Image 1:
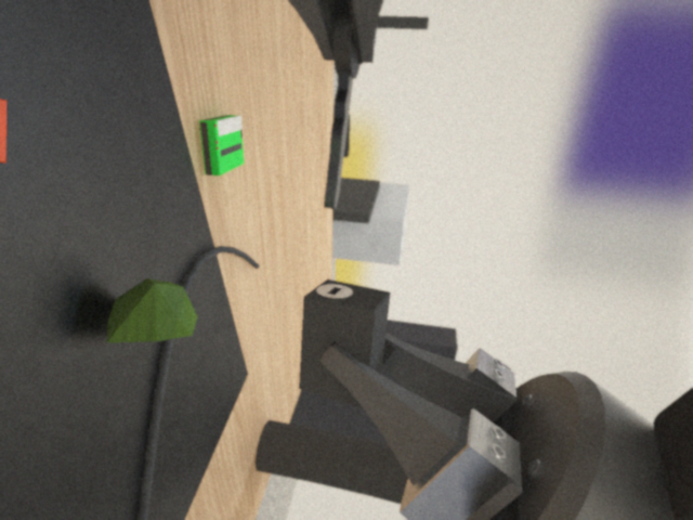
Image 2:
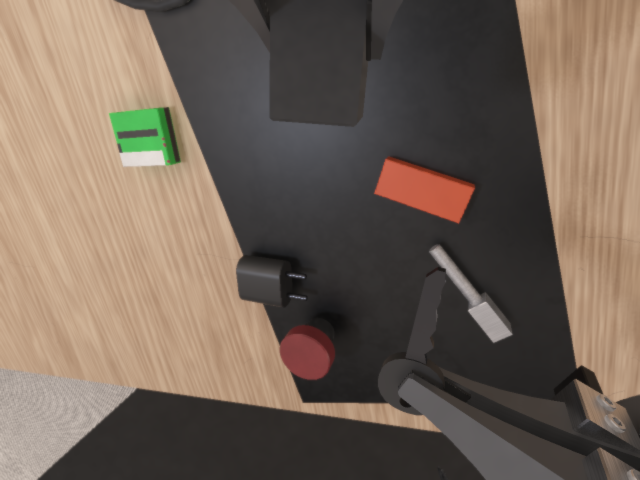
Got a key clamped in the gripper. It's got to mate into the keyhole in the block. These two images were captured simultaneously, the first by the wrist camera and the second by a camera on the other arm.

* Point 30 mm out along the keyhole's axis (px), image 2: (321,223)
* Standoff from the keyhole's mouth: 36 mm
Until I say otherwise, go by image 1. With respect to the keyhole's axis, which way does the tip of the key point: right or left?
Left
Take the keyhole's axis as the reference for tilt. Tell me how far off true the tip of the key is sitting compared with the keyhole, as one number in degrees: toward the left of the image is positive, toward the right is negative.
3°
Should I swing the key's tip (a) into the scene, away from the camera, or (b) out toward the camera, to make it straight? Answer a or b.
a
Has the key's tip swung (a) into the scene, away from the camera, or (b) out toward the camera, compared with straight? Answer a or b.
b
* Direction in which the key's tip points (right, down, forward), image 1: [-0.13, 0.96, 0.25]
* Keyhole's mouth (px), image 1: (334,291)
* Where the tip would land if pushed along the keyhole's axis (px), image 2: (470,132)
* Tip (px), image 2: (441,269)
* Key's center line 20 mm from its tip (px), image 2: (425,331)
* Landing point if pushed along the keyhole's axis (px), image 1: (320,339)
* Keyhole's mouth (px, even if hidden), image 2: (327,118)
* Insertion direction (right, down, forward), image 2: [0.06, -0.92, -0.39]
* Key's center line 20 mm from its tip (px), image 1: (340,121)
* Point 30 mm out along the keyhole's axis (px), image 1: (341,207)
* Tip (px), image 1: (329,208)
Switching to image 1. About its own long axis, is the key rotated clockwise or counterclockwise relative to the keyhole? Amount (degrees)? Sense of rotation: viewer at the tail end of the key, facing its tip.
Counterclockwise, 12°
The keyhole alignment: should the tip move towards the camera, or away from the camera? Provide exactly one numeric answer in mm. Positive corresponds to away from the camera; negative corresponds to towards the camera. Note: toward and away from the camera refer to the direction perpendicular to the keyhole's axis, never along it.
+36
